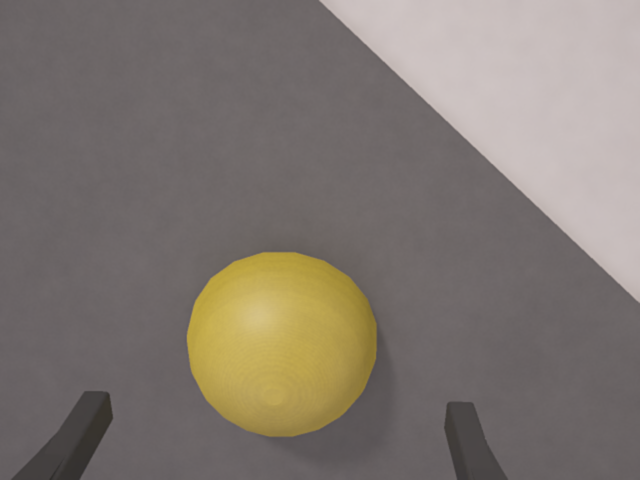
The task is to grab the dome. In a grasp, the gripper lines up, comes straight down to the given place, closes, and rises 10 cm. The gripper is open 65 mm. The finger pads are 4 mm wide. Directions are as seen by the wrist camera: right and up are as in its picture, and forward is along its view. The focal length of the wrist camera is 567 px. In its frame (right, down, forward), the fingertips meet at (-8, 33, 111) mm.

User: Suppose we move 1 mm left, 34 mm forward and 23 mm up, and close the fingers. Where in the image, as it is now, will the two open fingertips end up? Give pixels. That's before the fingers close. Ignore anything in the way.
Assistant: (157, 278) and (412, 284)

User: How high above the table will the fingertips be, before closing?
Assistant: 11 mm

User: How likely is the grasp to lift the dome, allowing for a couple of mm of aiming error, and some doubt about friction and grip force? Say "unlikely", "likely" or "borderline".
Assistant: unlikely
